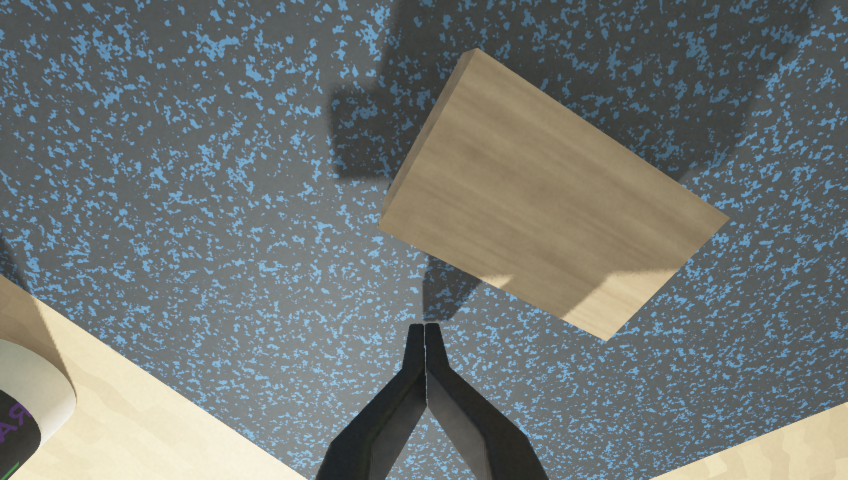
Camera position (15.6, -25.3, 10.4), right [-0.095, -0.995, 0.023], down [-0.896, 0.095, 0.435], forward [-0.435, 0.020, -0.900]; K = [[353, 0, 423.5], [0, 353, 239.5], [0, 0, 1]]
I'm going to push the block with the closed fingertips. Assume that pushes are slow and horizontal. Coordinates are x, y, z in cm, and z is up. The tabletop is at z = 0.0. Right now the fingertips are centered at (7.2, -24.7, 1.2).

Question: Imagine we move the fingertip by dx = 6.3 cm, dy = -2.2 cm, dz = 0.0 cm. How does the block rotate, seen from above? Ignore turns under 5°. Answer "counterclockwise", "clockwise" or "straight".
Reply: clockwise

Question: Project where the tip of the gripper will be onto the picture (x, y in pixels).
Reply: (485, 151)

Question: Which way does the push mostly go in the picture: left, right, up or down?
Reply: up

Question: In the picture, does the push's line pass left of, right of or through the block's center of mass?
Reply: Left of it
